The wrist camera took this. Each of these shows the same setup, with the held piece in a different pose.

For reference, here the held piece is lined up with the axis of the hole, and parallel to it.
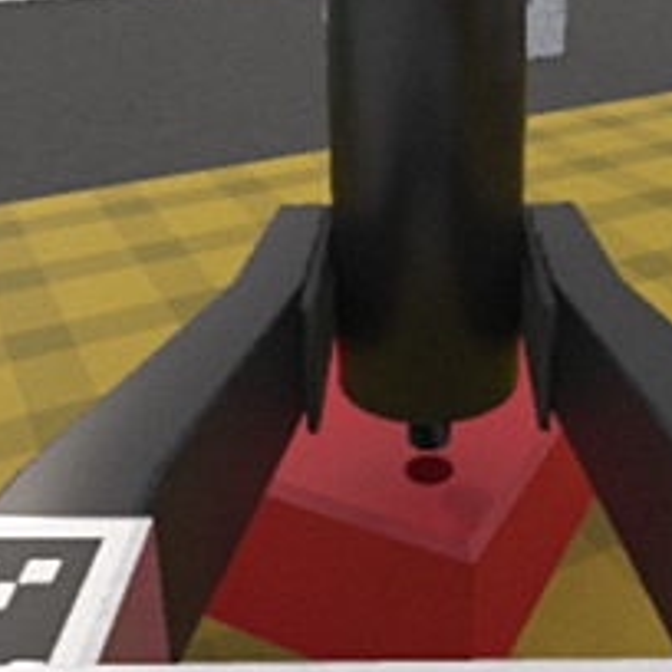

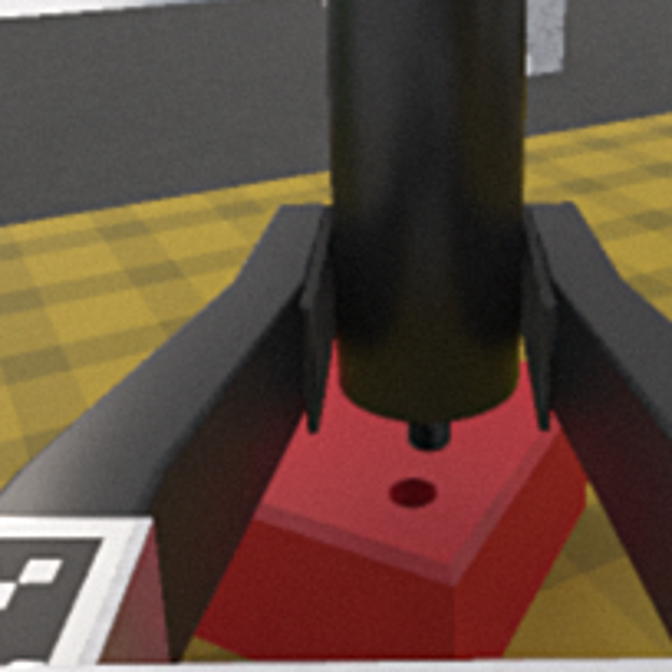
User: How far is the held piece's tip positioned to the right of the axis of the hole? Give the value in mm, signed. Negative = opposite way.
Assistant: 2

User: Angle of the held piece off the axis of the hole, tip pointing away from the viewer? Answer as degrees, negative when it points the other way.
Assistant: 0

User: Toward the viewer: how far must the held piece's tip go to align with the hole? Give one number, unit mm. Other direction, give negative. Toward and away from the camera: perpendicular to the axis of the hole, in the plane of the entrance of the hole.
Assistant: -2

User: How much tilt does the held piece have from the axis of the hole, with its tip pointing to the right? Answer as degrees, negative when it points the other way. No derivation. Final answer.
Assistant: 0

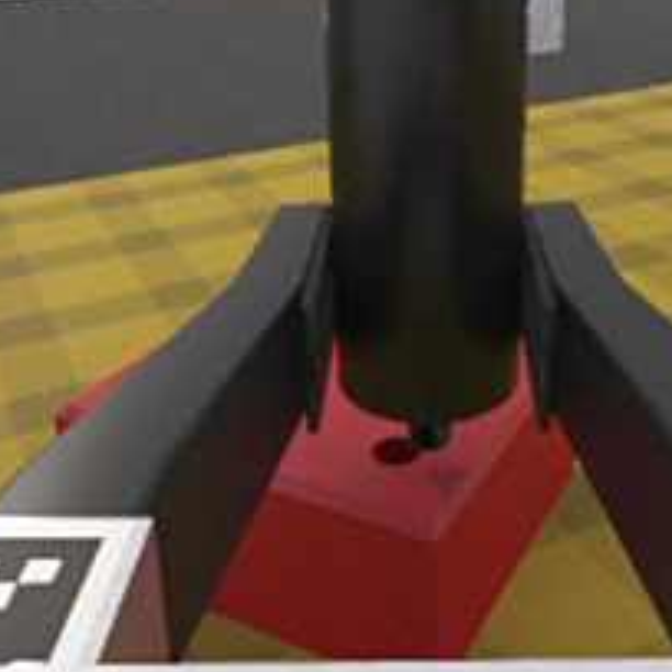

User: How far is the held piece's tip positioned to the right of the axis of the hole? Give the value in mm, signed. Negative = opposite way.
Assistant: 4

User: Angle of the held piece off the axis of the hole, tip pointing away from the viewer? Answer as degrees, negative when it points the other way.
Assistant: 0

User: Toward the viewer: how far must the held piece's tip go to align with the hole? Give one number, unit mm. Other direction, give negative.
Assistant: -2

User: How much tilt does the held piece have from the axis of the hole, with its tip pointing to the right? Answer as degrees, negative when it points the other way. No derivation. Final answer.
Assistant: 0

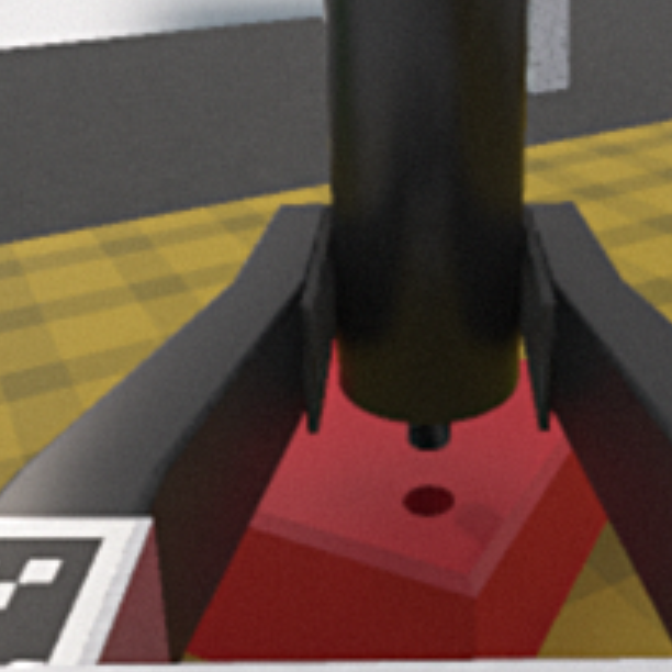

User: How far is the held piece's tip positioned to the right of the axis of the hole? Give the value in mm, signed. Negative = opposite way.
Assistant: 0

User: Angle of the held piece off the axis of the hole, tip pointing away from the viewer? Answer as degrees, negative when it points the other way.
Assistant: 2

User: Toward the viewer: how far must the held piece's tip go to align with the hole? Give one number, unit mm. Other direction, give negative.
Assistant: 5

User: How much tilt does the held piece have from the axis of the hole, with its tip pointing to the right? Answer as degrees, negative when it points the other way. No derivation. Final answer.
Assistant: -1
